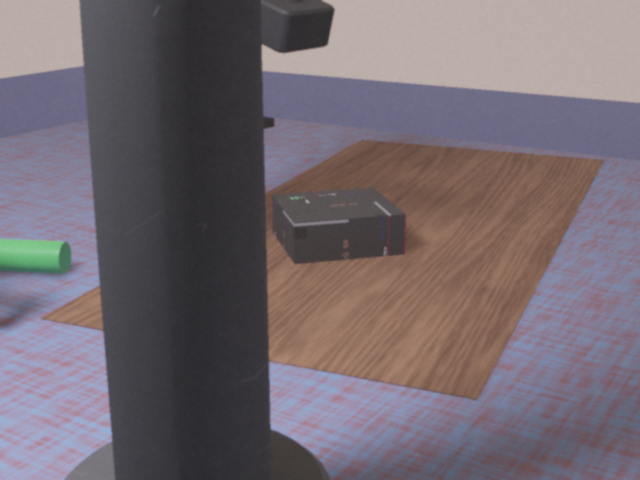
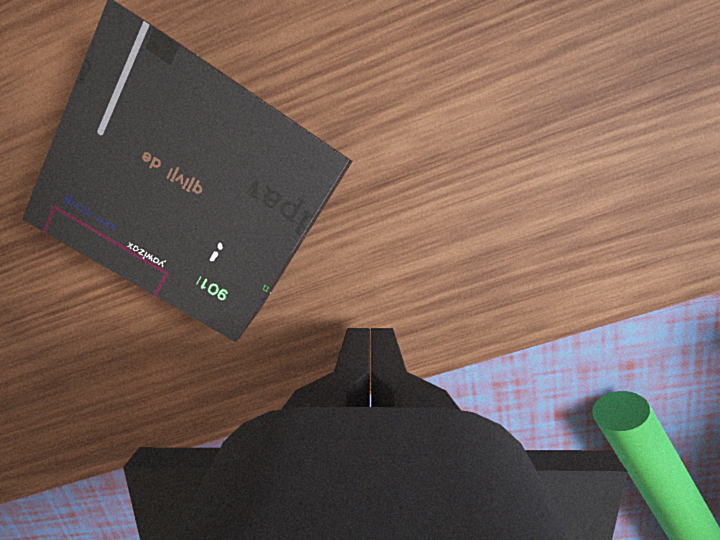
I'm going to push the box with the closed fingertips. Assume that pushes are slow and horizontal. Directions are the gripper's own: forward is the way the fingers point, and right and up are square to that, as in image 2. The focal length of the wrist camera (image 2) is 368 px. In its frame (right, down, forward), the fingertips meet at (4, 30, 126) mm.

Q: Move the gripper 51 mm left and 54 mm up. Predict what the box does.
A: It slides along with almost no turn.

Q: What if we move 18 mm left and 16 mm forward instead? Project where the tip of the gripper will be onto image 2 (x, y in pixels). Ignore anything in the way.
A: (323, 337)

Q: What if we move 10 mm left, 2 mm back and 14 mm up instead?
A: (338, 323)

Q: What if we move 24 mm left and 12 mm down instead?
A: (302, 387)

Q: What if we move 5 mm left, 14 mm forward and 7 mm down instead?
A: (356, 356)
